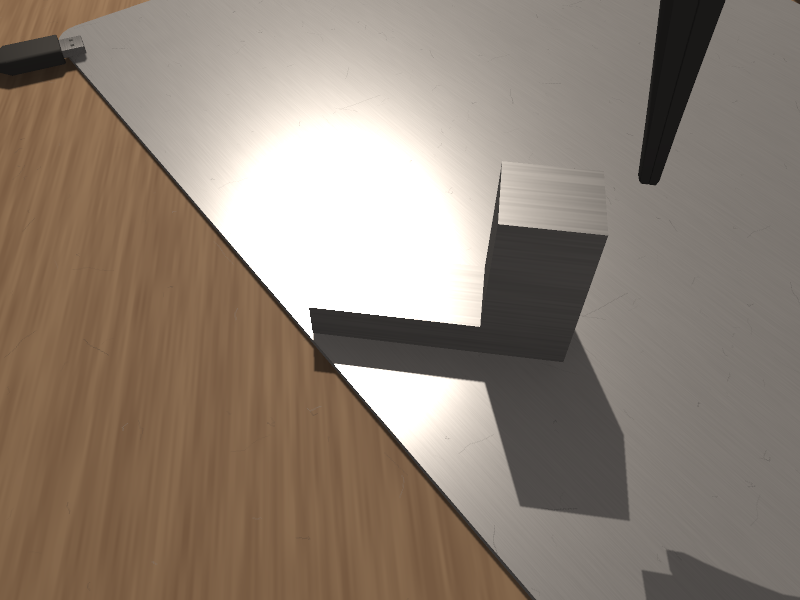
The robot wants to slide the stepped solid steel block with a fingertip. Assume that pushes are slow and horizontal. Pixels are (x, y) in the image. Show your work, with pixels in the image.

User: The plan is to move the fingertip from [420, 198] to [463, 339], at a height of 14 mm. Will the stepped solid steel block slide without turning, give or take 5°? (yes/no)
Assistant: Center of mass: [489, 278]
Looking along the push, its line passes 13 mm right of the center of mass.
Pushing on the right turns it counterclockwise.
Answer: no
